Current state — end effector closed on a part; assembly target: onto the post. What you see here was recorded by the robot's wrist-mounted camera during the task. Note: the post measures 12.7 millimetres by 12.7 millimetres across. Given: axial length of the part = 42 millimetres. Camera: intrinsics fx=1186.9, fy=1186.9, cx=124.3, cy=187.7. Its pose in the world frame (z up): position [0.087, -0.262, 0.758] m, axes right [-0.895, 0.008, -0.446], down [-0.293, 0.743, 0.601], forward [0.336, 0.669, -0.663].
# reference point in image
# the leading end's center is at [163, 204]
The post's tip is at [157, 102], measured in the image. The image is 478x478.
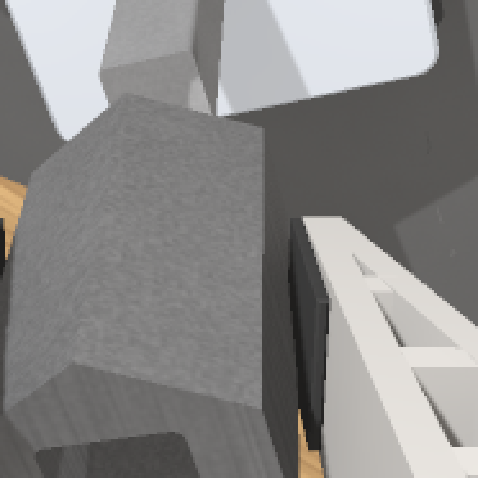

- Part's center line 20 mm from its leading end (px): [149, 321]
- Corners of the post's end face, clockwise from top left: [96, 71], [191, 49], [217, 132], [125, 151]
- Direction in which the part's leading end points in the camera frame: [0.10, -0.57, 0.81]
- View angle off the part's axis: 36°
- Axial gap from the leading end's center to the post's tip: 23.6 mm
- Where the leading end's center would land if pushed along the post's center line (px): [176, 98]

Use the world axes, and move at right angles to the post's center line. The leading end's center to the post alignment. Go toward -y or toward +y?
+y

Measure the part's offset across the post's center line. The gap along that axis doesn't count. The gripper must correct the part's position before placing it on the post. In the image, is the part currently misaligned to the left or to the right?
To the right

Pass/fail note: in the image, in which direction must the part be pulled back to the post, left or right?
Left

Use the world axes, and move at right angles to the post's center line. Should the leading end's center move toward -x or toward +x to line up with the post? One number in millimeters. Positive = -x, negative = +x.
-2.3

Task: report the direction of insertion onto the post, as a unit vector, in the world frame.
[0.35, 0.12, -0.93]

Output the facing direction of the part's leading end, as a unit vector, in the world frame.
[0.35, 0.12, -0.93]

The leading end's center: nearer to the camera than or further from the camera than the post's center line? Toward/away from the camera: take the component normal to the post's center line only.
Nearer
